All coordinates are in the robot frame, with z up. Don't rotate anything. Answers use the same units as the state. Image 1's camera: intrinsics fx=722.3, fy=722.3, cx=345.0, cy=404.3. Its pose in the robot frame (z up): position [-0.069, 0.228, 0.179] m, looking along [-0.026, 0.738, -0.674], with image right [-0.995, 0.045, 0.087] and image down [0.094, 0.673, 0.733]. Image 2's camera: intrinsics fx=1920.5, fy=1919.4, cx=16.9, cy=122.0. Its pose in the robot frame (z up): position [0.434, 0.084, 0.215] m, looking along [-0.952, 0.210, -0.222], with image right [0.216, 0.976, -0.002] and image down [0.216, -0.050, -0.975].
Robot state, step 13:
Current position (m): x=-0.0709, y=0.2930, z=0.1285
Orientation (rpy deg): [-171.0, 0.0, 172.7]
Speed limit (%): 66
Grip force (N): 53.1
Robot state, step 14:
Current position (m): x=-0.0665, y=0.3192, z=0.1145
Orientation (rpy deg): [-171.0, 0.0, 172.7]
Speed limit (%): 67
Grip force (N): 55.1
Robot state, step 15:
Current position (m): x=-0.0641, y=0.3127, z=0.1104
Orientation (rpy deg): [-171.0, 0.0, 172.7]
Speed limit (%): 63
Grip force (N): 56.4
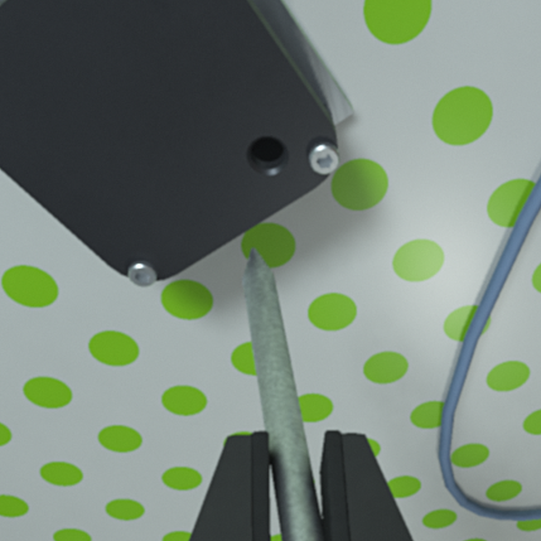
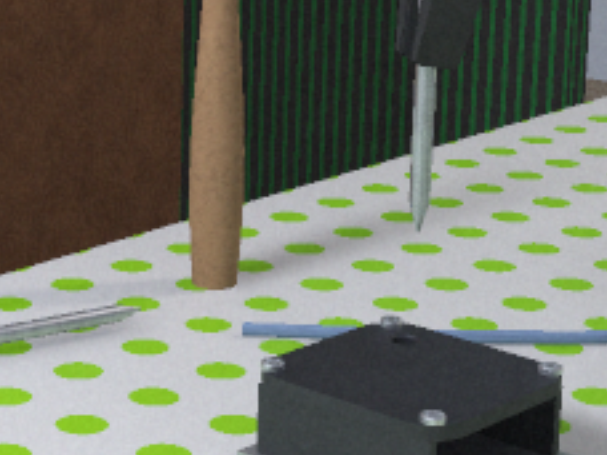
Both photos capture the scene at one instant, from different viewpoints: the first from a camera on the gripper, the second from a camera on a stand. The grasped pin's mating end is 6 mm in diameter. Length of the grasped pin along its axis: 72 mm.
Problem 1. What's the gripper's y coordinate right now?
0.3127

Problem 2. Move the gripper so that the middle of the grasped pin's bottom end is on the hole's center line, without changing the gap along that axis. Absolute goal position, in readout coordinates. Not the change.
x=-0.0675, y=0.3116, z=0.1104
